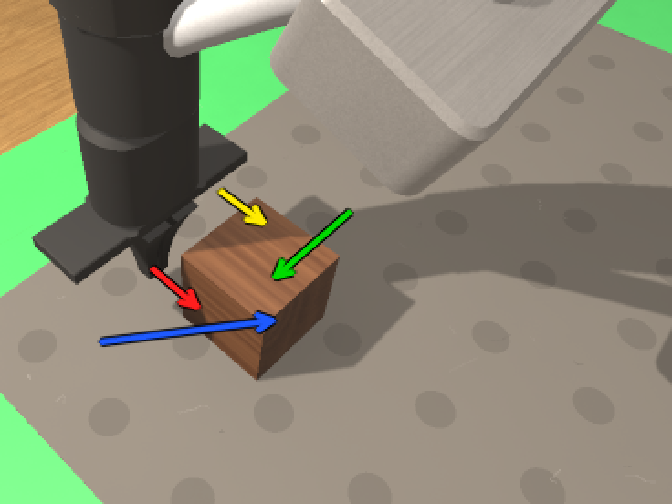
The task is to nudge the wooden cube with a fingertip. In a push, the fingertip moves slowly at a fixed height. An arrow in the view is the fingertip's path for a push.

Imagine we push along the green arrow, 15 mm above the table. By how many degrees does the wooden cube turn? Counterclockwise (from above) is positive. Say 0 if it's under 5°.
0
